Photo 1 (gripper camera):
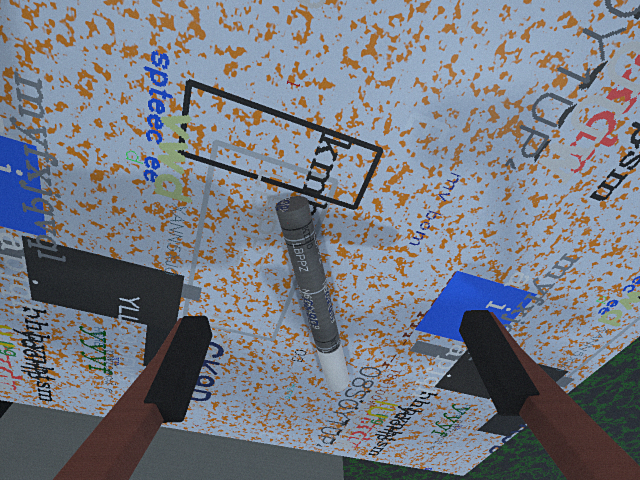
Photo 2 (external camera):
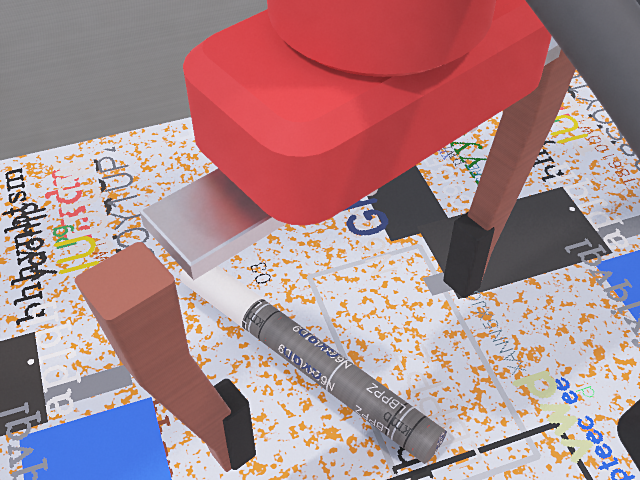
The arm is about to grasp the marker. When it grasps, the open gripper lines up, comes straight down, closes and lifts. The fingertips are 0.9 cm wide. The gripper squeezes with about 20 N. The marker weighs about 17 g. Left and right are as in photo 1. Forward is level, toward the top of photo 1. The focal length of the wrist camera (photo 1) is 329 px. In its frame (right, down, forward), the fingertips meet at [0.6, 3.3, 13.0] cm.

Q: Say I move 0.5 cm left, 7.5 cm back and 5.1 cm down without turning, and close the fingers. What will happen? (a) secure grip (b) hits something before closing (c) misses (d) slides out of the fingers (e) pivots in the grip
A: a

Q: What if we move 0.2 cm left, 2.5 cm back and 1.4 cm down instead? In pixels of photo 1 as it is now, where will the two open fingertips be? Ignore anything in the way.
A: [223, 340] and [433, 336]

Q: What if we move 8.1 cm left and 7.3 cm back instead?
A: [77, 426] and [269, 423]
